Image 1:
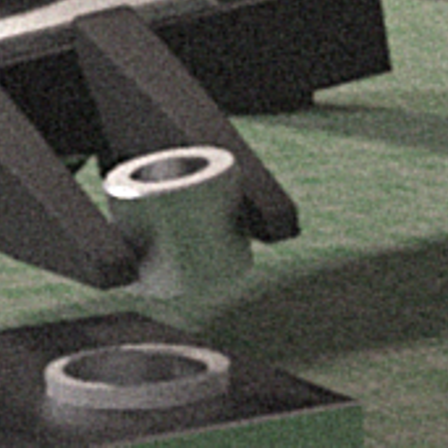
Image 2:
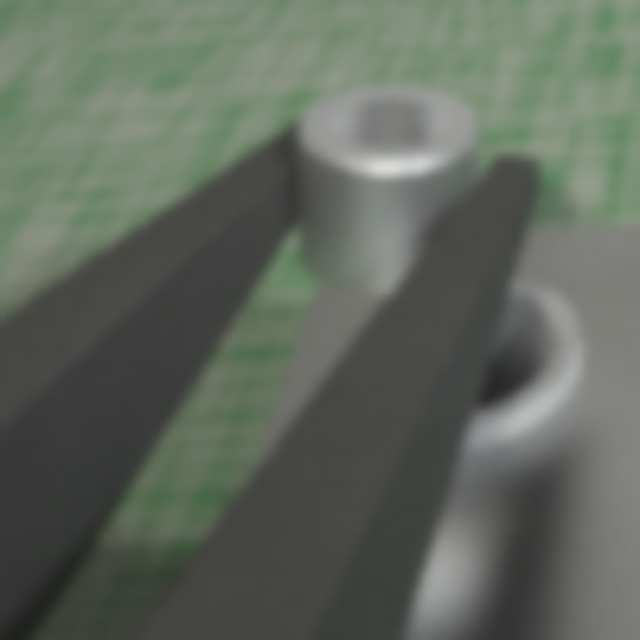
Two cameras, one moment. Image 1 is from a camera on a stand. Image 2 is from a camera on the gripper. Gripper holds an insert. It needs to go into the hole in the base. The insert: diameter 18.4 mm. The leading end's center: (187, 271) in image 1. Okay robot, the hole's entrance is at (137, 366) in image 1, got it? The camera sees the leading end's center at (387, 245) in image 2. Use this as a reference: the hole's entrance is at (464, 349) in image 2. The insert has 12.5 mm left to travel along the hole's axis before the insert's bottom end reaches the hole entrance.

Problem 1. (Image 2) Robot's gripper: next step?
Swing the insert's upper end 11° left, pivoting on its leading end. Shift the insert 0.6 cm right and 0.4 cm to the near side. Then slide it straight in.
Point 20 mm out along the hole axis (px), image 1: (133, 219)
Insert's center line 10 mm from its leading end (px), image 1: (175, 202)
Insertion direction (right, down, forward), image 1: [0.03, 1.00, 0.01]
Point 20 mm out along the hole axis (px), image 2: (435, 193)
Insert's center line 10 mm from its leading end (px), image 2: (390, 162)
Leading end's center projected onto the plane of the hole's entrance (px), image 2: (406, 340)
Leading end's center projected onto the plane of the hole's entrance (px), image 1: (190, 362)
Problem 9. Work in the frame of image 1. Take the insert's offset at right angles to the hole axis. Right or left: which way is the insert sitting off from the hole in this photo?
right
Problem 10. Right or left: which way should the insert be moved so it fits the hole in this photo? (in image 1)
left
